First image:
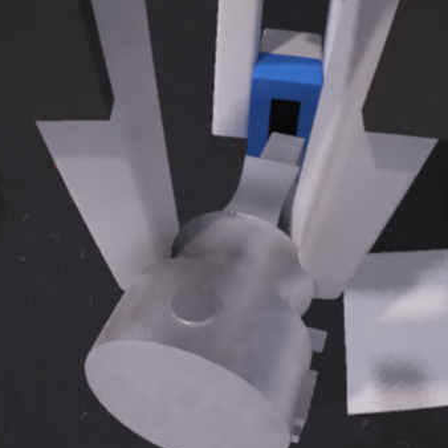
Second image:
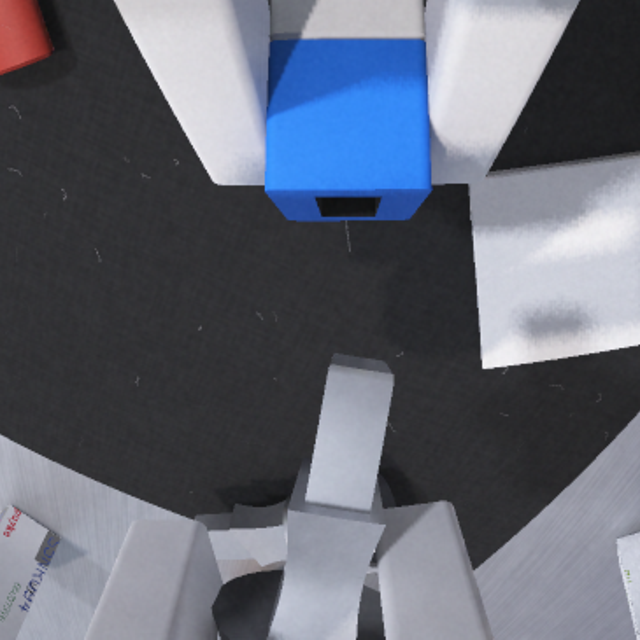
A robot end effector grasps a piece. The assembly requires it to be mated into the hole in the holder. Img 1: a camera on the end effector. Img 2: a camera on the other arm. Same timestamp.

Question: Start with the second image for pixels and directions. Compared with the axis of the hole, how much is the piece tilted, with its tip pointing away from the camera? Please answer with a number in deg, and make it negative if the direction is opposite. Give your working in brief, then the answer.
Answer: If it were straight, the piece would be seen about 96° from end-on
It's seen about 95° from end-on
Its back end leans 96 - 95 = 1° towards the camera, so its tip points away from the camera
So: 1
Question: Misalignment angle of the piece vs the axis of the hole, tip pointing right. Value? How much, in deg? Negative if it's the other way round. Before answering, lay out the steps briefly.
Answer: Tip at [360, 362]
30 mm back along its center line: [328, 540]
If it were straight, that would be at [361, 541]
The difference has a component of 33.5 px left
At about 6.43 px/mm, that's 33.5 / 6.43 = 5.2 mm
Its back end leans asin(5.2 / 30) = 10° that way, so its tip points right
So: 10
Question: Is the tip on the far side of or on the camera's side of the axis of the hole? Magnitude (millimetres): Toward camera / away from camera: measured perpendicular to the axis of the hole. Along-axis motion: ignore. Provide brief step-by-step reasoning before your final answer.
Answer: The second image: tip at [360, 362], hole at [348, 207]
The first image: tip at [285, 168], hole at [282, 131]
Let g be the gap along the axis, d the offset away from the second image's camera, and s the offset to the right in the second image
s ≈ 1.7 mm
In the second image it looks 24.1 mm out along the axis: 0.99 g + 0.13 d = 24.1
In the first image it looks 10.5 mm out along the axis: 0.52 g + 0.85 d = 10.5
Solving: g = 24.7 mm, d = -2.8 mm
So: 2.8 mm to the camera's side
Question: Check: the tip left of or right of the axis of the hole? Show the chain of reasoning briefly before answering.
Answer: Tip at [360, 362], hole at [348, 207]
Gap along the axis ≈ 24.6 mm
Pushed straight in, it lands at [359, 205]
Its miss has a component of 10.9 px right
Scale that way ≈ 6.3 px/mm
Offset = 10.9 / 6.3 = 1.7 mm
So: Right
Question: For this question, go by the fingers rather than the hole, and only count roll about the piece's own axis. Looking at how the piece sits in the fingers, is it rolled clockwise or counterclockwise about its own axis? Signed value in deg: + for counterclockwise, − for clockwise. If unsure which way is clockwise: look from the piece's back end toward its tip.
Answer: 0
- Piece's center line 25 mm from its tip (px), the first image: [262, 223]
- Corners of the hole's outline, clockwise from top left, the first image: [270, 97], [301, 101], [293, 161], [265, 158]
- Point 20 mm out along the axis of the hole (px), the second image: [349, 332]
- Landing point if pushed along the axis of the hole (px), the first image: [288, 124]
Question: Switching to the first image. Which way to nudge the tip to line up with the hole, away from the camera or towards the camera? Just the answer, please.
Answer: Away
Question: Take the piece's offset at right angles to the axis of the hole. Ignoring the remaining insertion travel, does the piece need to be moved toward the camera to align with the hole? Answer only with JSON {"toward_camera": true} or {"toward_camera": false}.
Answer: {"toward_camera": false}
